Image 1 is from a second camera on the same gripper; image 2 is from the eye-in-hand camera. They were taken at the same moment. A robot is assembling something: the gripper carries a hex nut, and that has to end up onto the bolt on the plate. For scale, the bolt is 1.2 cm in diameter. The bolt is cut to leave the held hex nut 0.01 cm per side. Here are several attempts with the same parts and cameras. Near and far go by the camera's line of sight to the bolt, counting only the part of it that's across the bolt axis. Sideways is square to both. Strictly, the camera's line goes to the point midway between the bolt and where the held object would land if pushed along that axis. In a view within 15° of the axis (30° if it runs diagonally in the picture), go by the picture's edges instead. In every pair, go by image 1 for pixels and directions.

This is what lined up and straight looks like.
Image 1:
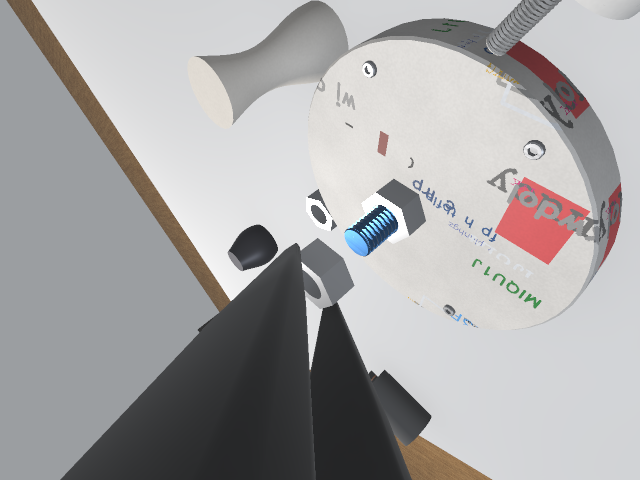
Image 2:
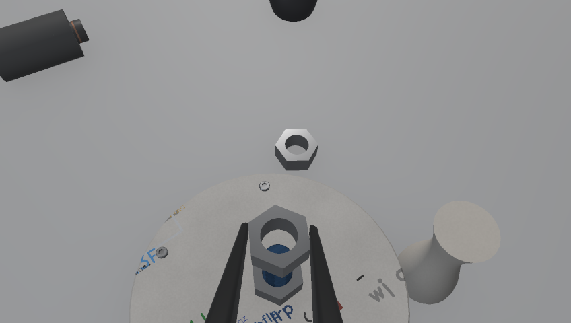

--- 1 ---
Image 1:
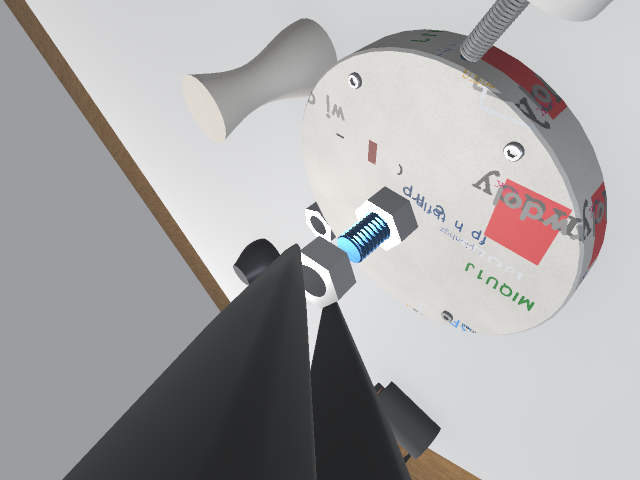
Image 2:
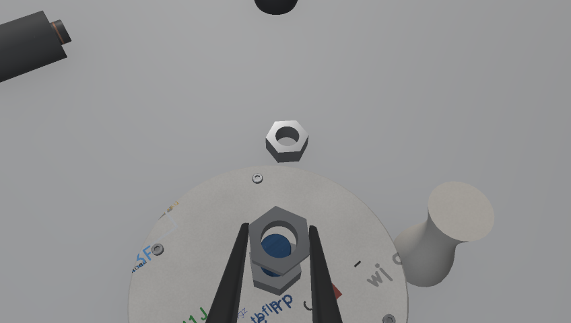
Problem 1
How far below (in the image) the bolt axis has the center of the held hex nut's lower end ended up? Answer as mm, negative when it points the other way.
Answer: -0.5

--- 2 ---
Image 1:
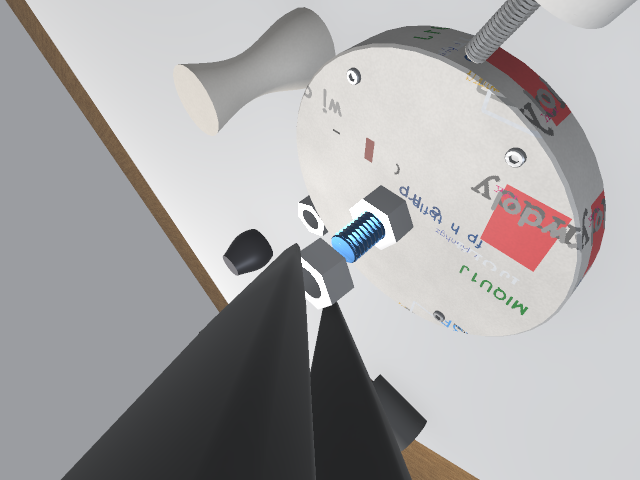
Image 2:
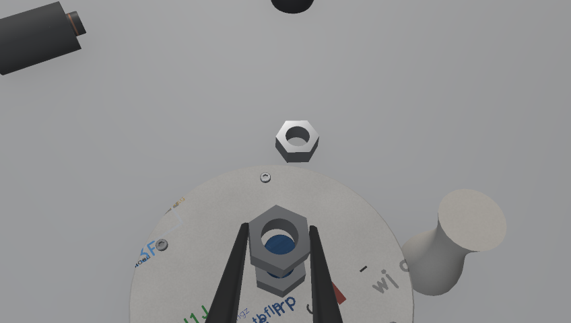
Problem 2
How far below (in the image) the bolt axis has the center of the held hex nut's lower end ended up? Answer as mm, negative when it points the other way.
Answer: 1.5

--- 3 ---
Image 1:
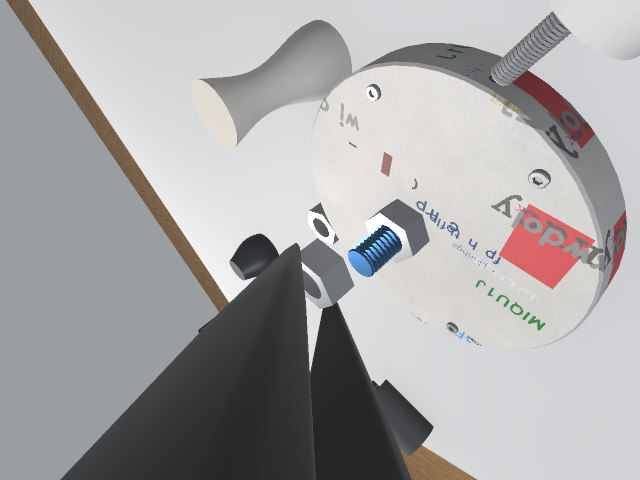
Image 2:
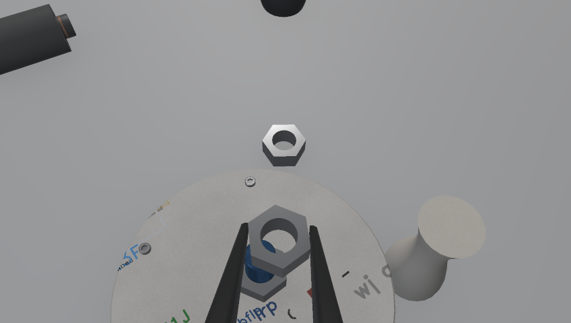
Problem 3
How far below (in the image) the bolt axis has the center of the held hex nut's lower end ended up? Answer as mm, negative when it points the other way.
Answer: -6.2

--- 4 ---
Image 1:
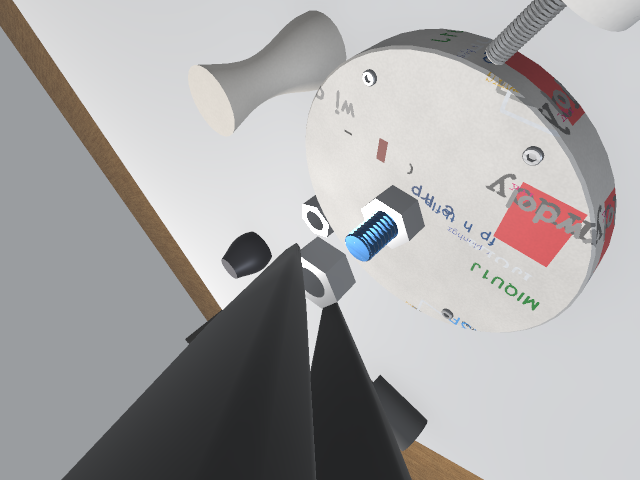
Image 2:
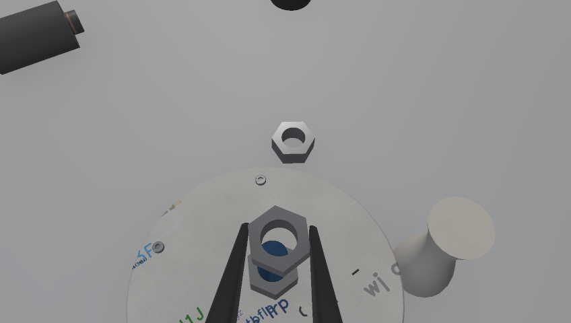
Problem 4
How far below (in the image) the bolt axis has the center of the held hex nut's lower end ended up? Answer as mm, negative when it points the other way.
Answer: -2.3
